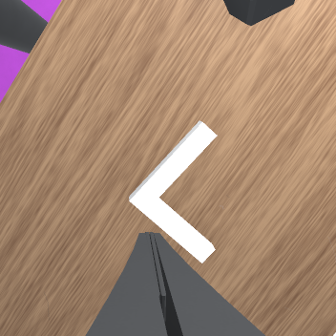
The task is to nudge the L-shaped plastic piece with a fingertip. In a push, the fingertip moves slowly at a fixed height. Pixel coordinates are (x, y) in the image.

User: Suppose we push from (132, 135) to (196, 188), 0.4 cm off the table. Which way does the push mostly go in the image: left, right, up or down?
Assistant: right

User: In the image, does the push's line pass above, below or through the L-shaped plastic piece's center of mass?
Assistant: Above it

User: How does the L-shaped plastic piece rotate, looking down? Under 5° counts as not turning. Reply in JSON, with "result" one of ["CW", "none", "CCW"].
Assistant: {"result": "CW"}
